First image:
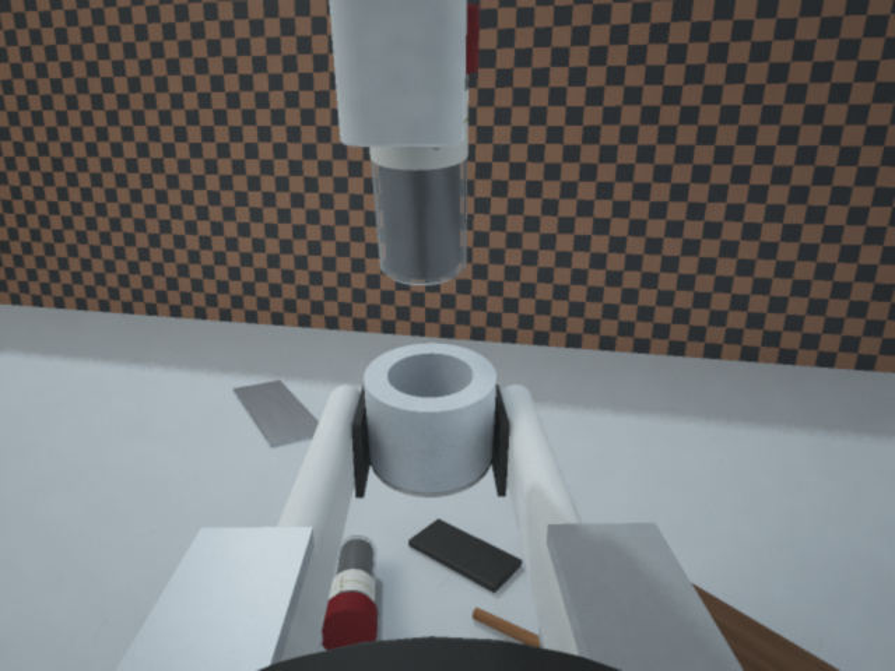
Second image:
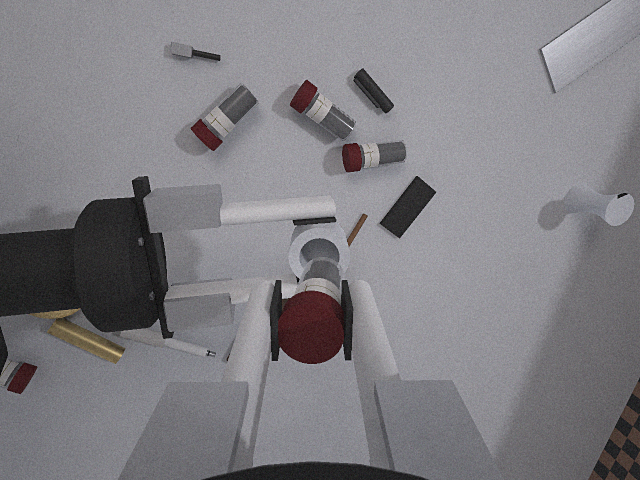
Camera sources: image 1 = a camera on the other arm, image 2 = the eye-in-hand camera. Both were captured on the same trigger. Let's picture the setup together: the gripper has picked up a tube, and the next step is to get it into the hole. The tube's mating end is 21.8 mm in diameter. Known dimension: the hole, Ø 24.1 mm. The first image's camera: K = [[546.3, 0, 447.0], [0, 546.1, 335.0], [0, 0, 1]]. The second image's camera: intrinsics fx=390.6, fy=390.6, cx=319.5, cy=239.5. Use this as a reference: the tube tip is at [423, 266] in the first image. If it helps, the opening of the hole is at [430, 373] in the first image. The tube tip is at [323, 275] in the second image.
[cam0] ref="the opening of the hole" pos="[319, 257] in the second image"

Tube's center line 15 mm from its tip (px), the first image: [421, 210]
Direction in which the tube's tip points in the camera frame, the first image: [0.01, 0.83, 0.56]
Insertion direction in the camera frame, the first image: [0.00, 0.89, 0.45]
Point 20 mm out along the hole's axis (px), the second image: [320, 270]
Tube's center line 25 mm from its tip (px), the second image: [318, 297]
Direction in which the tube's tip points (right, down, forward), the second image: [0.10, -0.30, 0.95]
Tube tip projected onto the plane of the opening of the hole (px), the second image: [321, 255]
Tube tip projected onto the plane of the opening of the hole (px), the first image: [425, 371]
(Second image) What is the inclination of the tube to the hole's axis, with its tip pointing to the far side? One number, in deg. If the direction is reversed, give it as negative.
1
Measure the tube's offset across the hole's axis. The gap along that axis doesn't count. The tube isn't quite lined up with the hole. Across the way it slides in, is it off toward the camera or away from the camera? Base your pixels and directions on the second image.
toward
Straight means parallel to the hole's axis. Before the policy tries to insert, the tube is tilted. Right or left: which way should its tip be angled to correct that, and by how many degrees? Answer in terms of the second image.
Left, 7 degrees
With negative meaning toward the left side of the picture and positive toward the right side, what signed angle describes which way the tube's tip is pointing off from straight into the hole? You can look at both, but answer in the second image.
+7°
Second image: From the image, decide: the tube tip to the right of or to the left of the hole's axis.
Right
